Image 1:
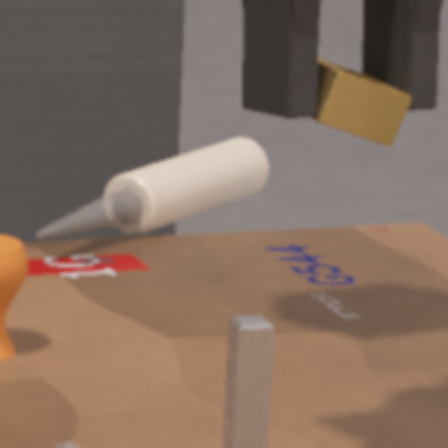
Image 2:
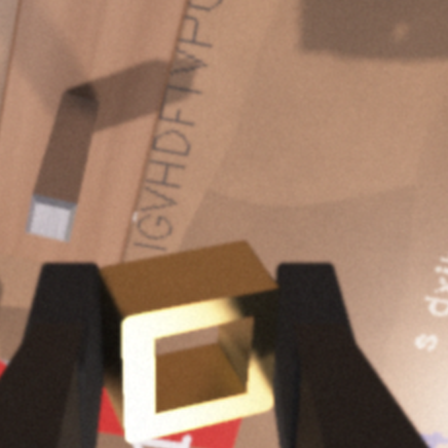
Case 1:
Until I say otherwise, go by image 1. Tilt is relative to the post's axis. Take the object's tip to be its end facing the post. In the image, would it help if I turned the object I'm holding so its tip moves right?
Yes

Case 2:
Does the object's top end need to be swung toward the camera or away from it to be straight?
The top end needs to be swung toward the camera.

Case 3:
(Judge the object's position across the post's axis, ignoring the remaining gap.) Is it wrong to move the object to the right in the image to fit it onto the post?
Yes

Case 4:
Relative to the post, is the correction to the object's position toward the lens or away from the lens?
Toward the lens

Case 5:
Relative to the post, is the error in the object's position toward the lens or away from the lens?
Away from the lens
